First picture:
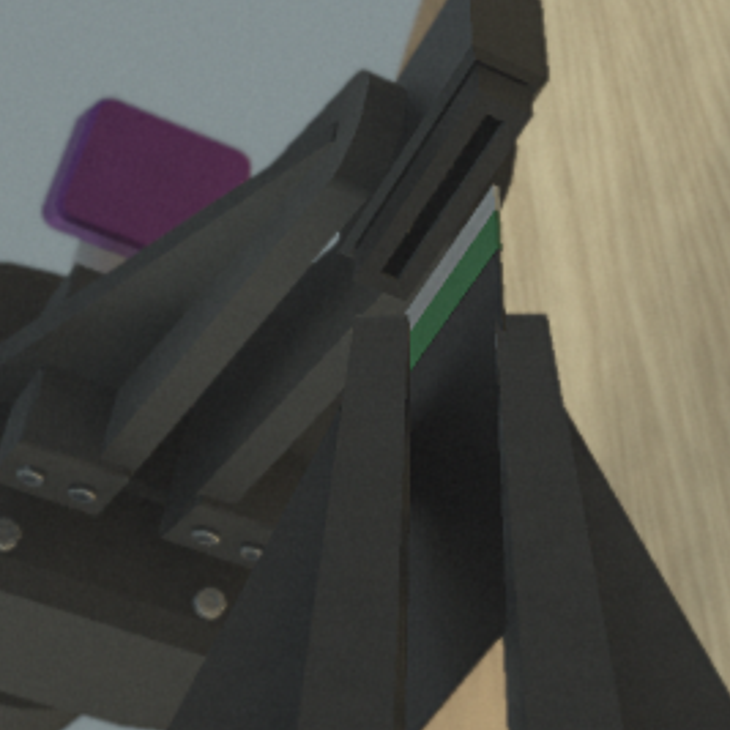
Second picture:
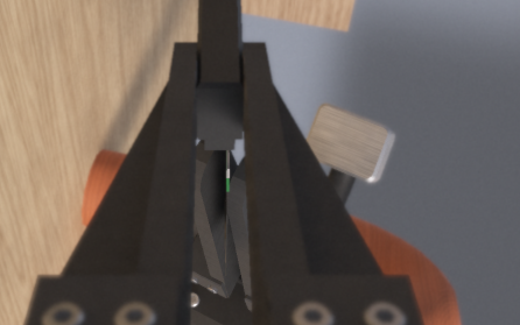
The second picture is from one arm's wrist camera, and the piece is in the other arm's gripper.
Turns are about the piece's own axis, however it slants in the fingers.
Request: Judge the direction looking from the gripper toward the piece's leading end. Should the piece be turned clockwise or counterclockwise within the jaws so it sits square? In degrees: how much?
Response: 29 deg counterclockwise
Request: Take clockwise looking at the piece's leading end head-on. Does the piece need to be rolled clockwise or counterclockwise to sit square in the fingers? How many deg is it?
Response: 29 deg clockwise
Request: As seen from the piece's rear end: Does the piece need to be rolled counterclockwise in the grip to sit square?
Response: Yes
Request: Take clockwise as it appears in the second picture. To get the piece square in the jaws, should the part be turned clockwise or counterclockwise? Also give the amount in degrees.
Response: 29 deg clockwise
